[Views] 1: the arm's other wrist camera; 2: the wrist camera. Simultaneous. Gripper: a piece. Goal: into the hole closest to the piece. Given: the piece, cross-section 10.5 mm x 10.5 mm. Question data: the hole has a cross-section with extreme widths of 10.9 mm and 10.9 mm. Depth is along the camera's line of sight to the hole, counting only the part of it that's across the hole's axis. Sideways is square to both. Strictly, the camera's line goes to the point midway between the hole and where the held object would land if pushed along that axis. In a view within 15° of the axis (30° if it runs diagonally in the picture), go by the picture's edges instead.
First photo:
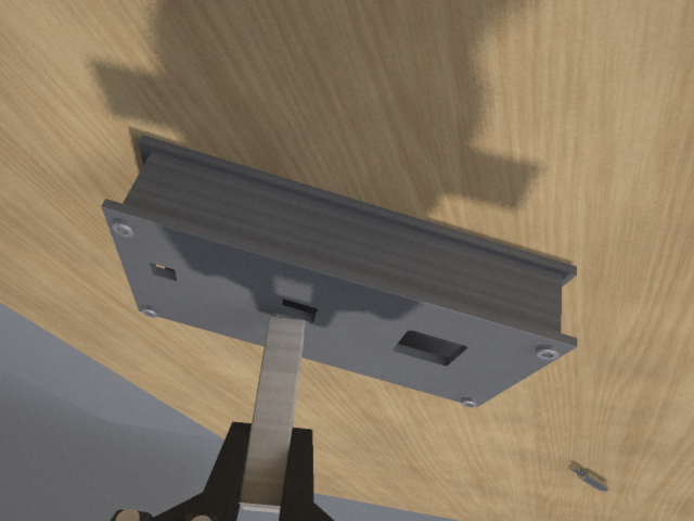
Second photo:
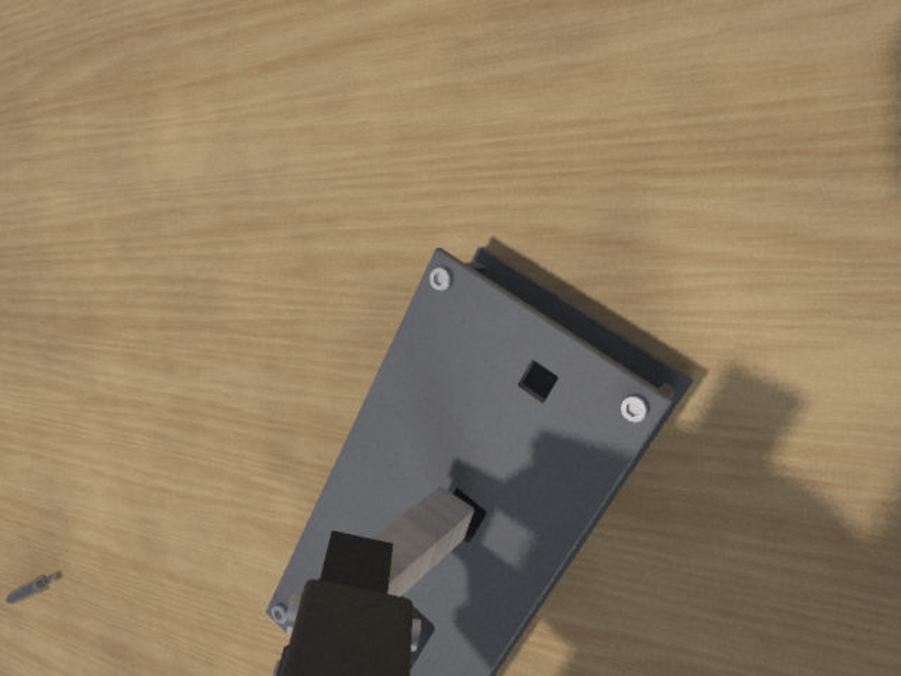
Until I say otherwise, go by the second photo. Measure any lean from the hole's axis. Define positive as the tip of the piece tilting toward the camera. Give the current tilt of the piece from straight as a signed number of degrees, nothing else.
8

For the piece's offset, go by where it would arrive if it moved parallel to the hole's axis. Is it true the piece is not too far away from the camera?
Yes

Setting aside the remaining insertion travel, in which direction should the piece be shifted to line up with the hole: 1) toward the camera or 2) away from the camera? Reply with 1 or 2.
2

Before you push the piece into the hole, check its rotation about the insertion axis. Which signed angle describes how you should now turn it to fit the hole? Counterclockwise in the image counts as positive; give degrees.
-6°

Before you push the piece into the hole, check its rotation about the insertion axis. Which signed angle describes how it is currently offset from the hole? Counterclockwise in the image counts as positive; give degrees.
+6°

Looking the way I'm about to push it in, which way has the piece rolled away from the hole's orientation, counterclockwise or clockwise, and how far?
Counterclockwise, 6°.

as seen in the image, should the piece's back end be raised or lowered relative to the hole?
it should be raised.

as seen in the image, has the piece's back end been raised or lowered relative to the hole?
it's been lowered.

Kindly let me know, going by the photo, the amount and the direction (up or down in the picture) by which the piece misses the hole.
Up, 1.7 mm
